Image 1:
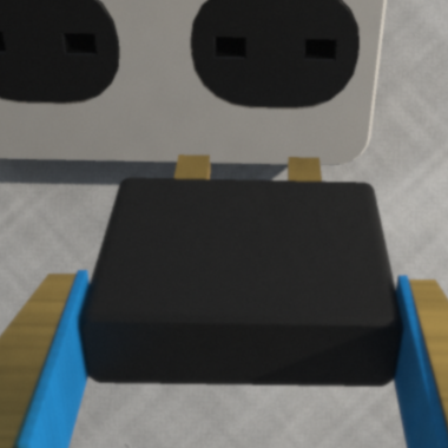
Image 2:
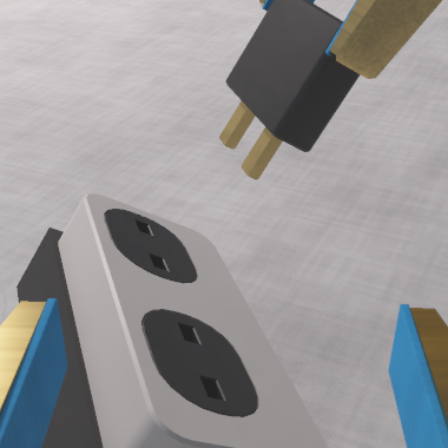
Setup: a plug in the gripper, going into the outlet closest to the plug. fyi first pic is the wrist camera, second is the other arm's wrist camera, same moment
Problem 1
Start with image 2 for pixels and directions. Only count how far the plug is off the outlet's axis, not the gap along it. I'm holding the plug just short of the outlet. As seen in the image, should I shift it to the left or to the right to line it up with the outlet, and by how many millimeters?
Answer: To the left, 9 mm

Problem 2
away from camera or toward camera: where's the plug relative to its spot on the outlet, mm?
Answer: toward camera, 1 mm
